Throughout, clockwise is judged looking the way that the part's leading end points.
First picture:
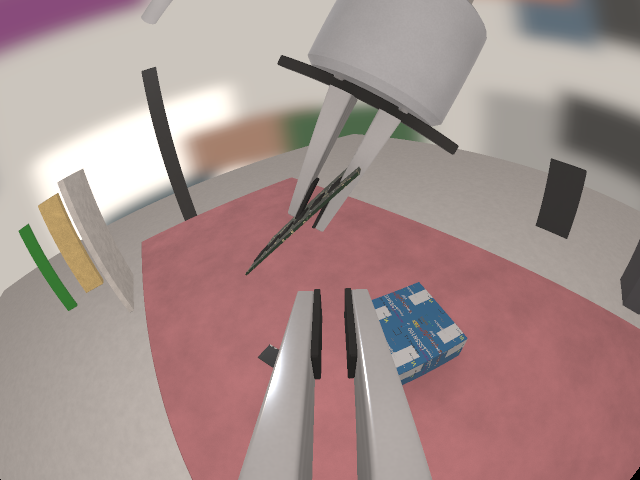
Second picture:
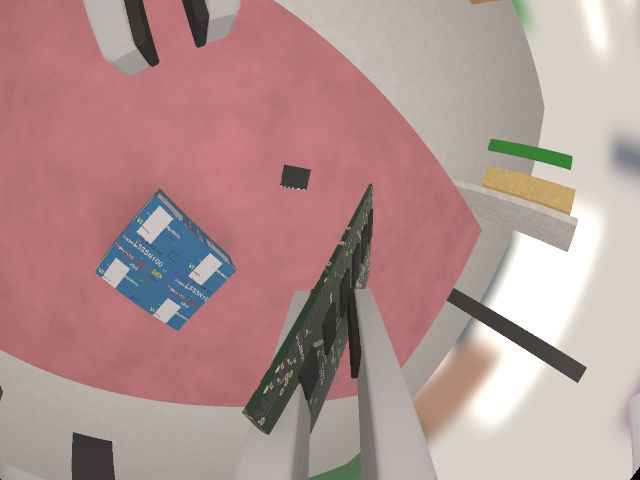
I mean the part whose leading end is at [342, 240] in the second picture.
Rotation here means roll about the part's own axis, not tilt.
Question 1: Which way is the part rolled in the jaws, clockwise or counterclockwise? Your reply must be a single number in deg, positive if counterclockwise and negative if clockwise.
19

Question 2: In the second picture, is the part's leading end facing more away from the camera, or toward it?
toward
